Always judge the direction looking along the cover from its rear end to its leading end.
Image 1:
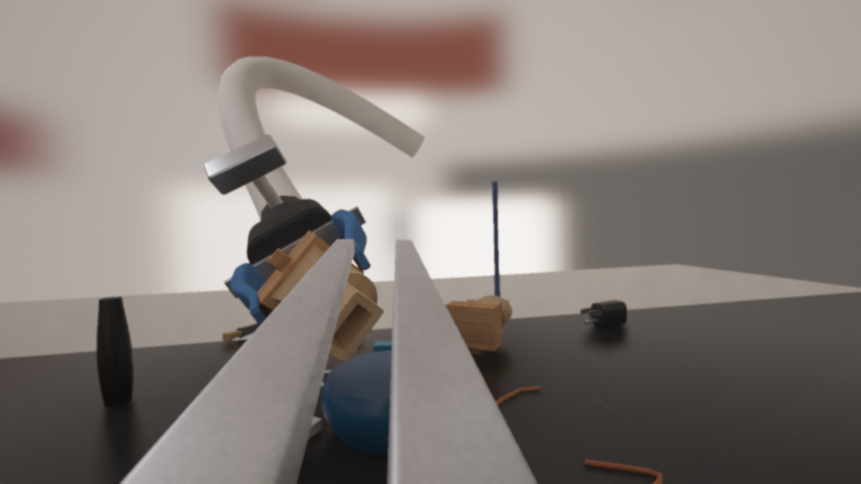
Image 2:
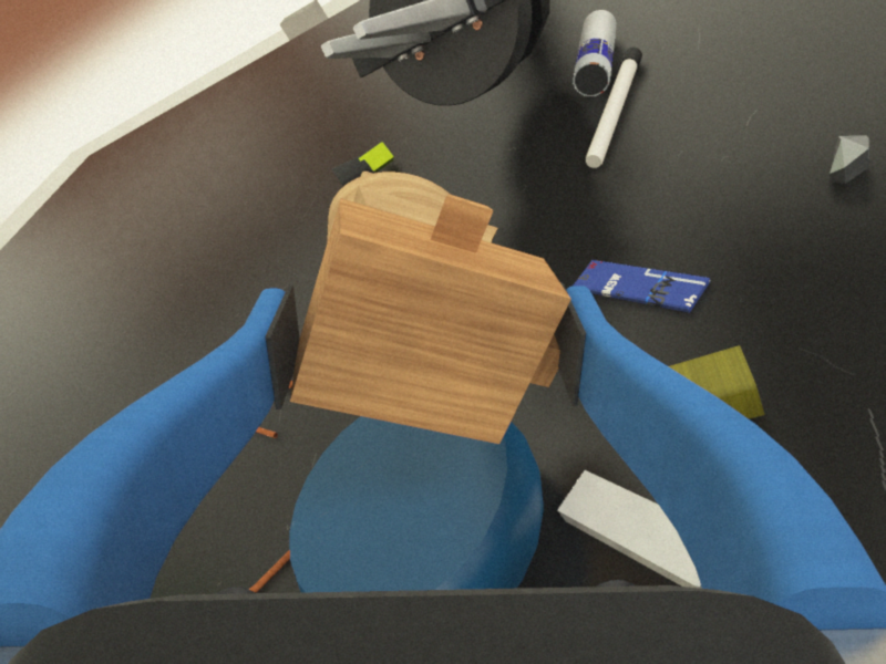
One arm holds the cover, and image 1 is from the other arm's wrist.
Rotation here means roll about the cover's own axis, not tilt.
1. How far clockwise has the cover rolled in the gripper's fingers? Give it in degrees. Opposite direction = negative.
20
